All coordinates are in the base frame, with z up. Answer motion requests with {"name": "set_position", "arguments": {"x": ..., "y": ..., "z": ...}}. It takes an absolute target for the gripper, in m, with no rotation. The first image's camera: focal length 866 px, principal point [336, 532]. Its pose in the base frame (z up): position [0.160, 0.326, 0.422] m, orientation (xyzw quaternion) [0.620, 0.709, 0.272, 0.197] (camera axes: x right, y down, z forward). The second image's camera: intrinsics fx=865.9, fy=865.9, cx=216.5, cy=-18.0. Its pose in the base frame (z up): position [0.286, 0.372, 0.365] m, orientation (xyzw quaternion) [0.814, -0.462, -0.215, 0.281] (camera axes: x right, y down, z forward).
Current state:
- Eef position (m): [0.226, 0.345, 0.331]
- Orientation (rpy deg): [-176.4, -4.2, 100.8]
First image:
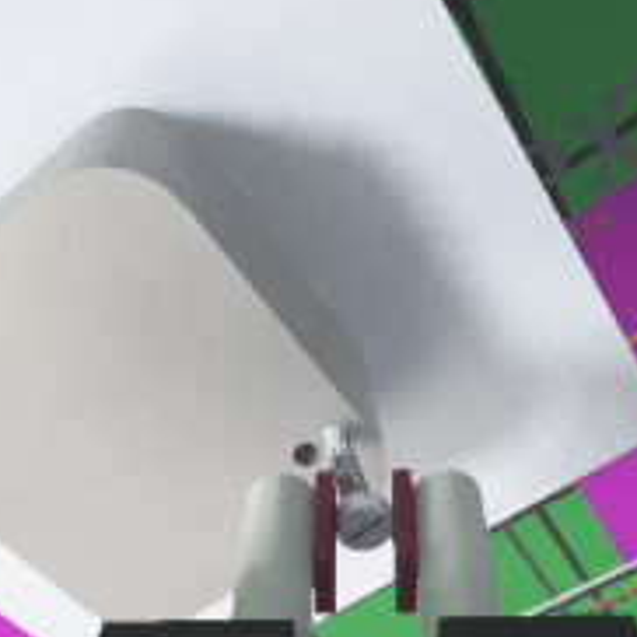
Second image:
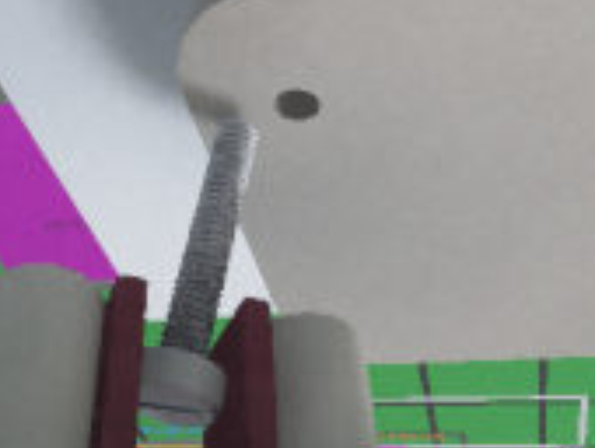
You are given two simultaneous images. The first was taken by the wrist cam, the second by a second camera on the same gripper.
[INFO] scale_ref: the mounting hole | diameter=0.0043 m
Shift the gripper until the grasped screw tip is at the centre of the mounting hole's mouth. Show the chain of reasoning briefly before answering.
Now at [0.226, 0.345, 0.331]
Move by [0.005, -0.003, -0.001]
x: 0.226 + 0.005 = 0.231
y: 0.345 - 0.003 = 0.342
z: 0.331 - 0.001 = 0.330
=> {"name": "set_position", "arguments": {"x": 0.231, "y": 0.342, "z": 0.330}}
